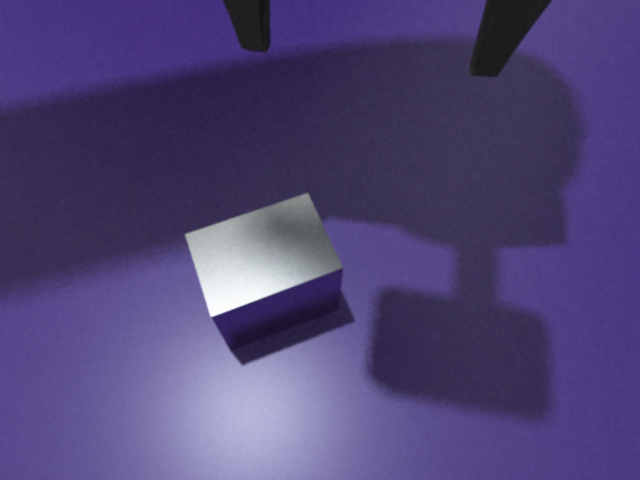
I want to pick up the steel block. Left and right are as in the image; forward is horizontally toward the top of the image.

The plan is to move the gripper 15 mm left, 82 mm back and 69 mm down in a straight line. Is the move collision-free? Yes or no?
No
